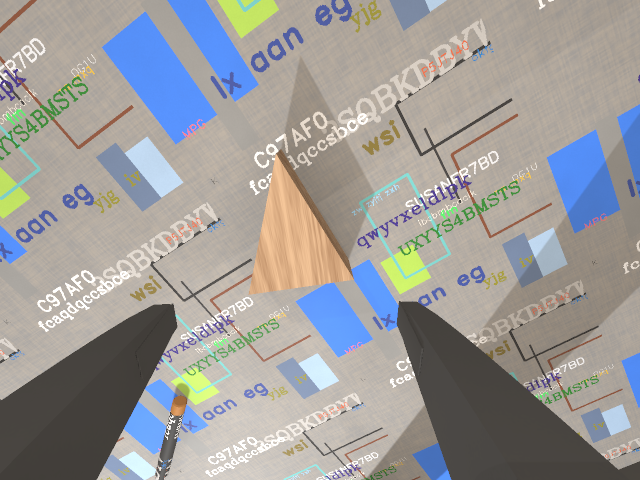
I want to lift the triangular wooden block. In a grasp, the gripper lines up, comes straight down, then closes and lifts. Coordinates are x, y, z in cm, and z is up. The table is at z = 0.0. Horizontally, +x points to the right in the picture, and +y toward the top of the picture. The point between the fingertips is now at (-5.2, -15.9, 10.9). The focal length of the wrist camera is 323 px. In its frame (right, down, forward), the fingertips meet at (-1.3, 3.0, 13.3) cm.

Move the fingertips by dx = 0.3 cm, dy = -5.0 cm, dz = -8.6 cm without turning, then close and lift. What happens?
The fingers miss it, and close on air.

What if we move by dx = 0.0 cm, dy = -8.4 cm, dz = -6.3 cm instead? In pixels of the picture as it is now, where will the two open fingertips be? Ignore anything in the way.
(231, 368) and (364, 366)

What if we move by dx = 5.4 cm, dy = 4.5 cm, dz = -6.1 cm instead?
(308, 179) and (474, 179)
